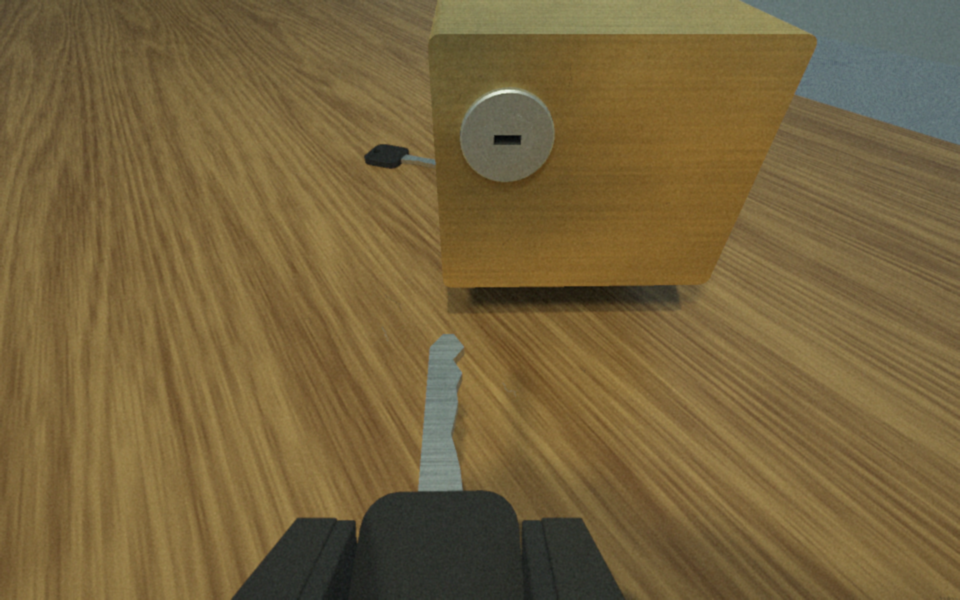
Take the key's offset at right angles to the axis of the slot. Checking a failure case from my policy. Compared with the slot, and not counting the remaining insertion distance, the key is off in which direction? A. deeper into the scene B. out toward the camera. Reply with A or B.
A
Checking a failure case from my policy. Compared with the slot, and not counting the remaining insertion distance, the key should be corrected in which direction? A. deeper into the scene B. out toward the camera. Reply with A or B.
B
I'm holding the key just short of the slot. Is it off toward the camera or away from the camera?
It's off away from the camera.
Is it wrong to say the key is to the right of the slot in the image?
Yes
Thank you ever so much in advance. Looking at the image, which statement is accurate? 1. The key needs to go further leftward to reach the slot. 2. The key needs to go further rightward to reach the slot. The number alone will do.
2
